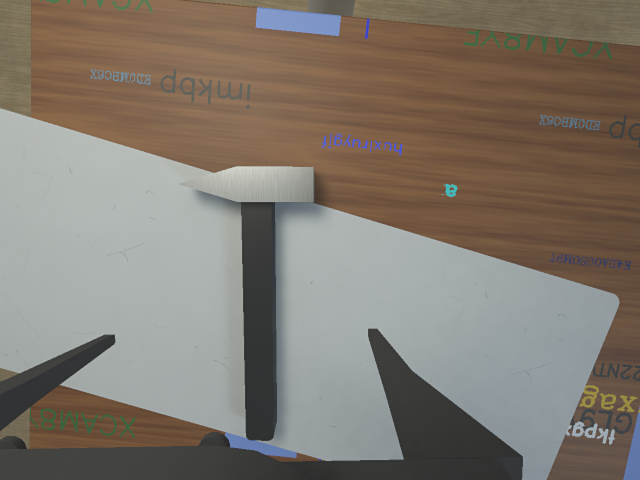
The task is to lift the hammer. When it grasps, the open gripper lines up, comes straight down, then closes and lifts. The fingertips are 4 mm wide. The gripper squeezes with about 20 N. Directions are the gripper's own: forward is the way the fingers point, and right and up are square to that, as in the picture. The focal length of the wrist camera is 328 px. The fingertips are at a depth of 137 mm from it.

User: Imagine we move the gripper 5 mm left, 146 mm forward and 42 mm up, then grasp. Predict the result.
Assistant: It's held firmly, and lifts cleanly.

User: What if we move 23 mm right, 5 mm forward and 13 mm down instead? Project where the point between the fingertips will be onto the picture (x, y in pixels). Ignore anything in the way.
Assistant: (297, 358)

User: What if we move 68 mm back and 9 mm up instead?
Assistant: (156, 424)
